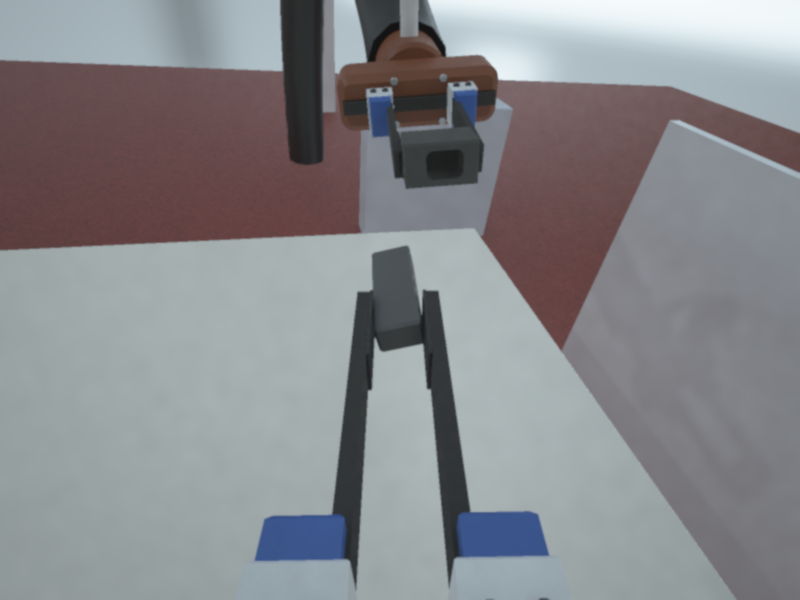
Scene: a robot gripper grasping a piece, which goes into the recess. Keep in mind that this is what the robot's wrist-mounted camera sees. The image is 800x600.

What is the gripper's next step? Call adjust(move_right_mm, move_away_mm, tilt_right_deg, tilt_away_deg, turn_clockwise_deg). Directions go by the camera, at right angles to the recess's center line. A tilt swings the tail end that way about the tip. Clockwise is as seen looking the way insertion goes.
adjust(32.5, -5.0, 1, -2, 9)

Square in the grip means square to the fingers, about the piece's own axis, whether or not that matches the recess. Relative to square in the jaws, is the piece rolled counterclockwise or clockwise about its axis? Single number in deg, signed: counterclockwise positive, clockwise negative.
11.9

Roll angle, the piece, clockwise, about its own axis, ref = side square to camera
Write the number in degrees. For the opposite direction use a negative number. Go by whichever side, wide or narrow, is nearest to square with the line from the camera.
-8.4
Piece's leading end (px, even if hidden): [392, 258]
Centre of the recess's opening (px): [445, 165]
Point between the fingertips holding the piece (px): [398, 307]
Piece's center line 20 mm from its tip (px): [395, 289]
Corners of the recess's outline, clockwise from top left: [426, 151], [464, 148], [463, 177], [426, 180]
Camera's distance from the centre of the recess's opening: 22.2 cm
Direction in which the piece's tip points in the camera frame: [-0.06, -0.61, 0.79]
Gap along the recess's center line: 69.2 mm
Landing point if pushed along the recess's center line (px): [386, 192]
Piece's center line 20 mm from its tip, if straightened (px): [395, 287]
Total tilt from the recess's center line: 2.5°
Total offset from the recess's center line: 32.9 mm
